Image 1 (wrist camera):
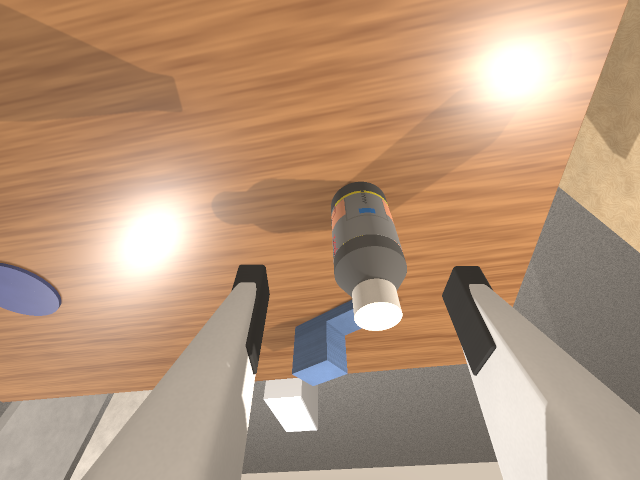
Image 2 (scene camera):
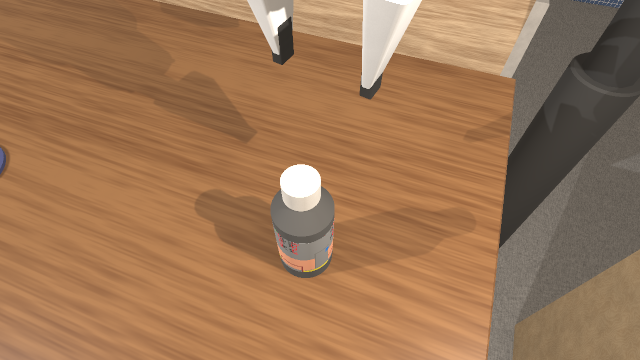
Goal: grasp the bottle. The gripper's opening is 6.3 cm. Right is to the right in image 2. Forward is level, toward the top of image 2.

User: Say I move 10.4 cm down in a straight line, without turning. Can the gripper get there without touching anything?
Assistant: Yes
